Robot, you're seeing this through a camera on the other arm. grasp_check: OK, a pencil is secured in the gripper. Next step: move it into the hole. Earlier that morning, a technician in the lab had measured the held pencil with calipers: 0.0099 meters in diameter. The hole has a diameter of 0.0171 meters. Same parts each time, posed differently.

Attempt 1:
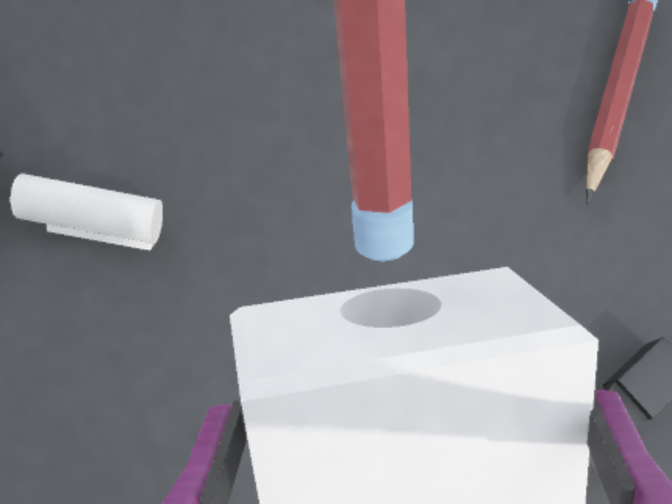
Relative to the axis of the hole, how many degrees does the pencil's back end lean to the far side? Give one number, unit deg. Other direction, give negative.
-15
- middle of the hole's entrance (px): (390, 306)

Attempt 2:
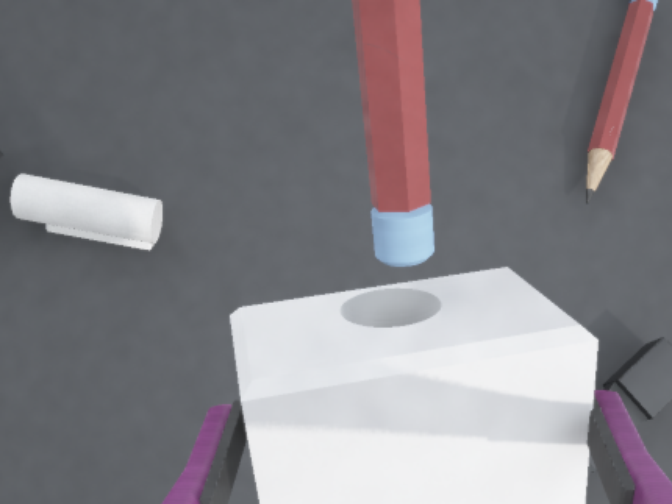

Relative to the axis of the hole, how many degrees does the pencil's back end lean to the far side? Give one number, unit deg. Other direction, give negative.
-3
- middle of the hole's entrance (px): (390, 306)

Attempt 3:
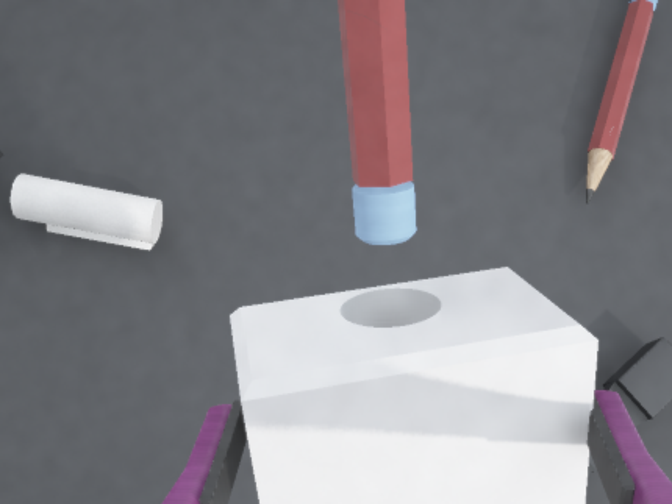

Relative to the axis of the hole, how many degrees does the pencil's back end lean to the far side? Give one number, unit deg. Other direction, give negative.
0
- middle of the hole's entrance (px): (390, 306)

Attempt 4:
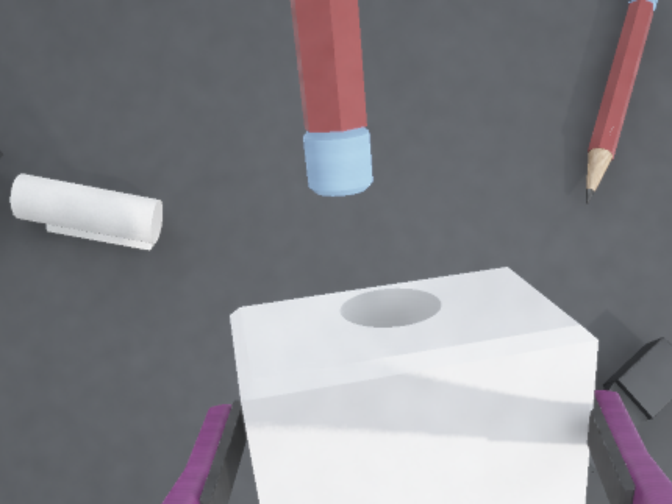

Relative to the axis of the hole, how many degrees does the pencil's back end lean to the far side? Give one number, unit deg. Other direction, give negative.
0
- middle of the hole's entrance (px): (390, 306)

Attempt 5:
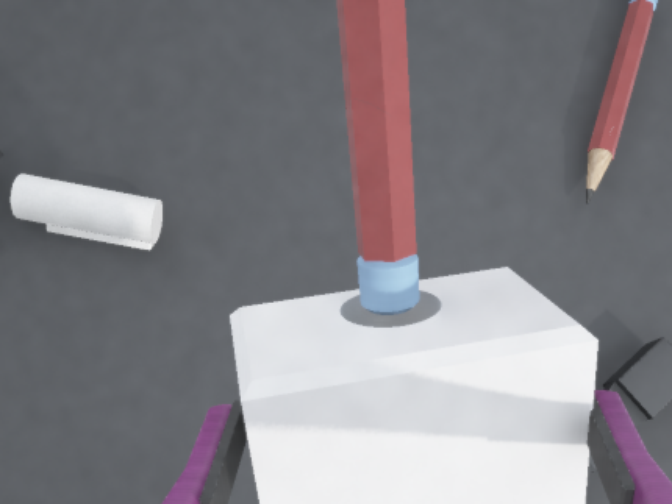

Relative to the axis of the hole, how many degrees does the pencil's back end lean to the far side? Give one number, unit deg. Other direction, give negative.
0
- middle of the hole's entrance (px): (390, 306)

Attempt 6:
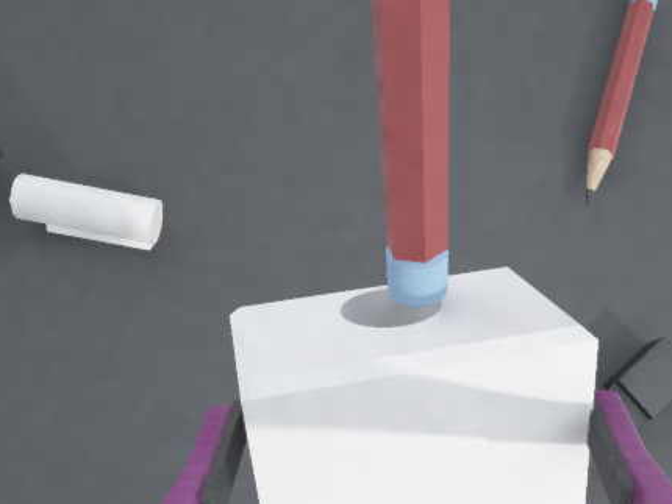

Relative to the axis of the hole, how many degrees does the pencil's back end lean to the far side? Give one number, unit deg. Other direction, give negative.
-17
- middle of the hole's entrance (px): (390, 306)

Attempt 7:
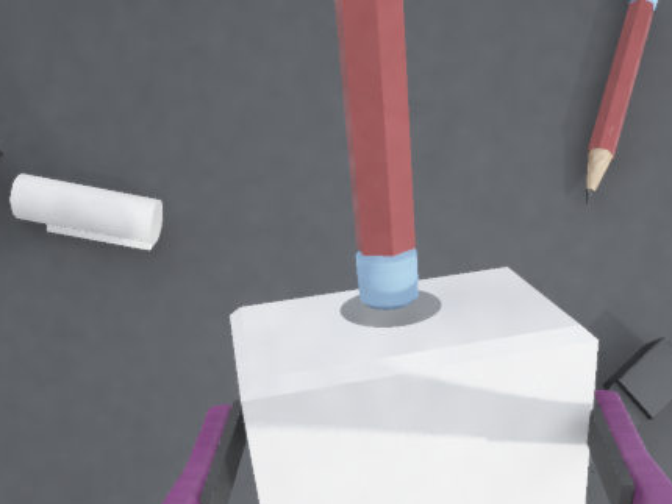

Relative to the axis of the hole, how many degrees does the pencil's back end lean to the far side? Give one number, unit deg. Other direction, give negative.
0
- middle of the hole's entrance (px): (390, 306)

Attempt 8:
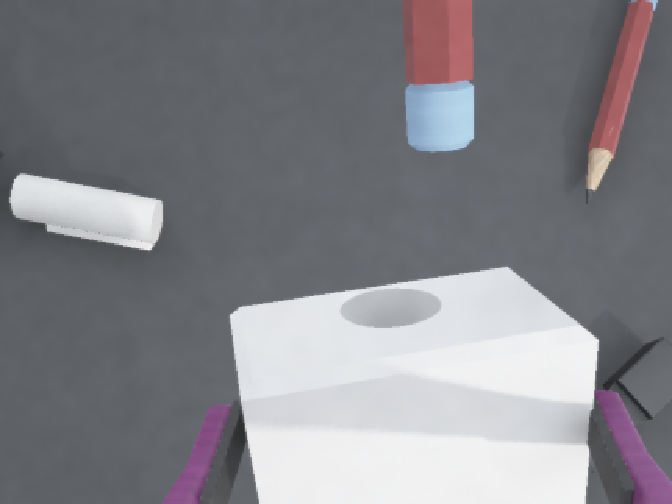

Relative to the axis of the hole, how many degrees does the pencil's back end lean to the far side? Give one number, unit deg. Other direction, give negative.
0
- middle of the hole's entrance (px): (390, 306)
